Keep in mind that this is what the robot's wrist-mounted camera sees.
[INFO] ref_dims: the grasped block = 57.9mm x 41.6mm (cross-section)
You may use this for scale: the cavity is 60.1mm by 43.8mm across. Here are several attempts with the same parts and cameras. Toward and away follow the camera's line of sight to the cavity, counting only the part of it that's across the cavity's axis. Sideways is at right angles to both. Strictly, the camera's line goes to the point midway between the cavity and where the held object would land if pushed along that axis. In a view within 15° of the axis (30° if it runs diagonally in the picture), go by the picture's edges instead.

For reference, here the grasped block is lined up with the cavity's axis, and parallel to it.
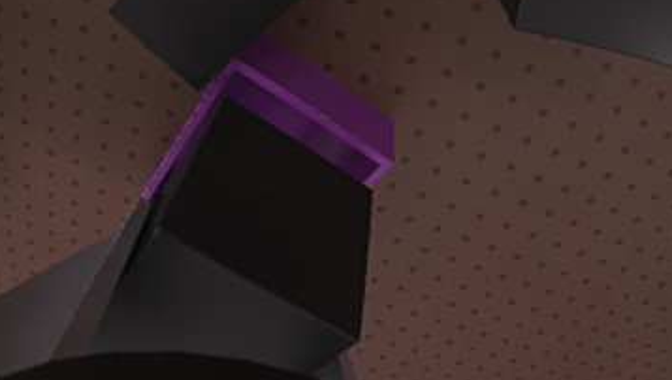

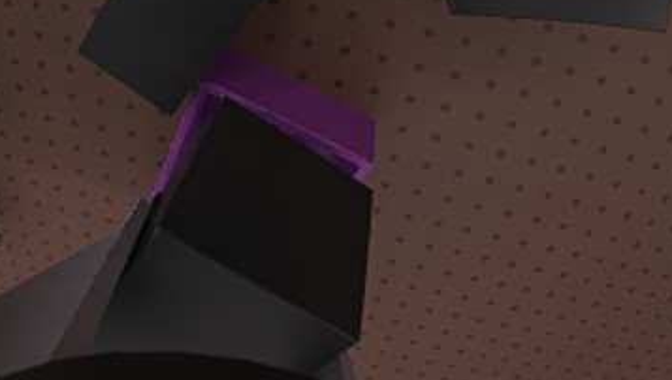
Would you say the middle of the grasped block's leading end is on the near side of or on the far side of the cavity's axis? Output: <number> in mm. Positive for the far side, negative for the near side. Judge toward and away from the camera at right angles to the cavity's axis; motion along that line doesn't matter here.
-6
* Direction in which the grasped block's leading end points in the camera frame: [0.22, -0.63, 0.74]
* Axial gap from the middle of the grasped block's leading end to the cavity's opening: 10 mm

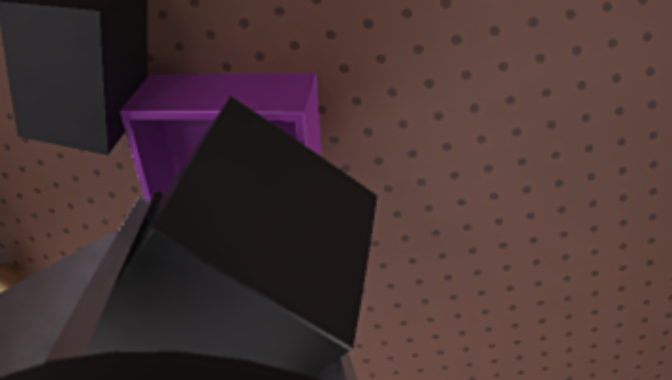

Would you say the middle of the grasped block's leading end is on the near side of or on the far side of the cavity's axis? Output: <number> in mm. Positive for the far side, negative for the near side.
-8
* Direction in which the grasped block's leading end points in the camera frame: [0.26, -0.63, 0.73]
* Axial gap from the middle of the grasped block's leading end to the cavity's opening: 7 mm

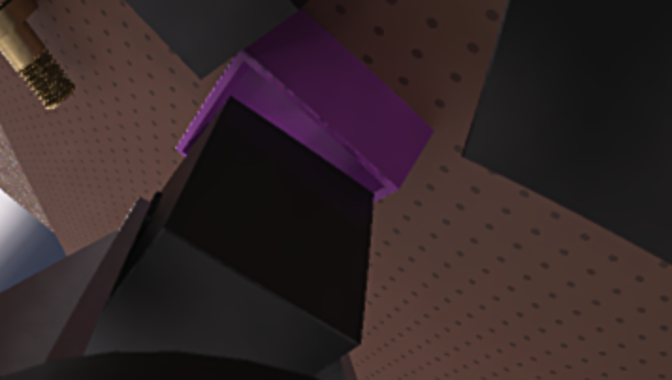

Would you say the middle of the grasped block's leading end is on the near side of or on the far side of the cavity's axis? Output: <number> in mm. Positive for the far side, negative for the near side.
0
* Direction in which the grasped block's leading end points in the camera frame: [0.22, -0.63, 0.74]
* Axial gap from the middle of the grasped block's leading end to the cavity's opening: 17 mm

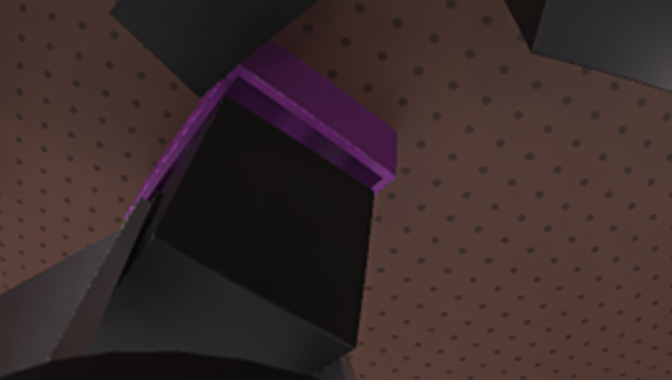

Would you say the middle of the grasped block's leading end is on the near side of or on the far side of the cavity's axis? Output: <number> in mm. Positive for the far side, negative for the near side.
0
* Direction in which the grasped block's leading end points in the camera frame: [0.23, -0.65, 0.72]
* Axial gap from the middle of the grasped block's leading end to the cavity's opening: 7 mm

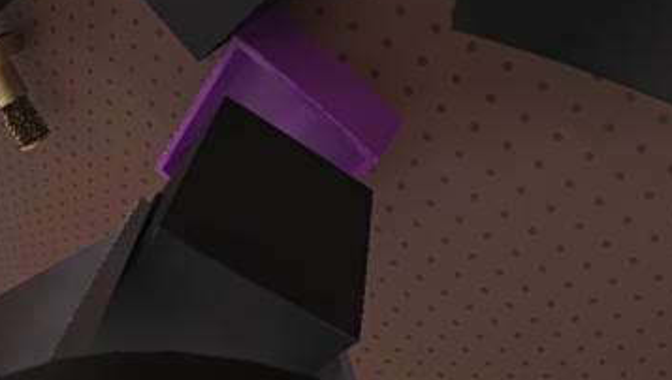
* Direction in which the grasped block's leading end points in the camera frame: [0.22, -0.63, 0.74]
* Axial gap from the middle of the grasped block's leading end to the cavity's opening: 20 mm

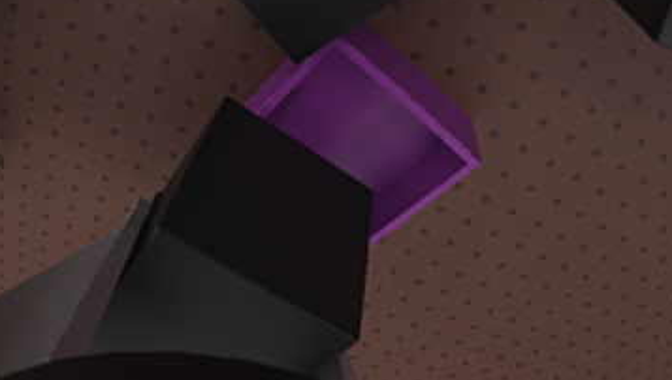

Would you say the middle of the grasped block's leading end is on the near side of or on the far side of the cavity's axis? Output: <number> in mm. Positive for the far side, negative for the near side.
+13
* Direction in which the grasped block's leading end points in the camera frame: [0.22, -0.63, 0.74]
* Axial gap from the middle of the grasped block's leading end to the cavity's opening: 7 mm

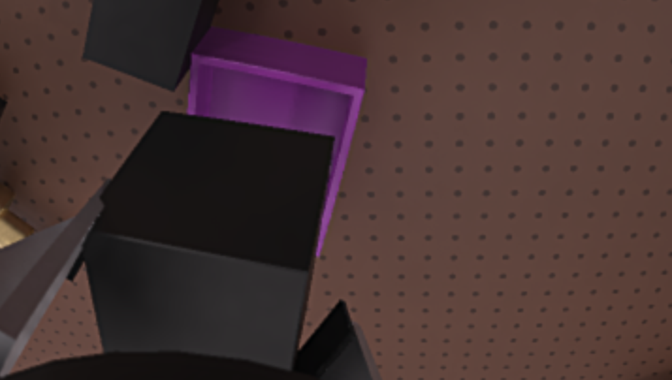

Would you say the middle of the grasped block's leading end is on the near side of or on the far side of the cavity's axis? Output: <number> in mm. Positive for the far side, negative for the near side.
-3
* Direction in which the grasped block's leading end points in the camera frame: [0.22, -0.60, 0.77]
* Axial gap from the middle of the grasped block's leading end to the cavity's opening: 28 mm
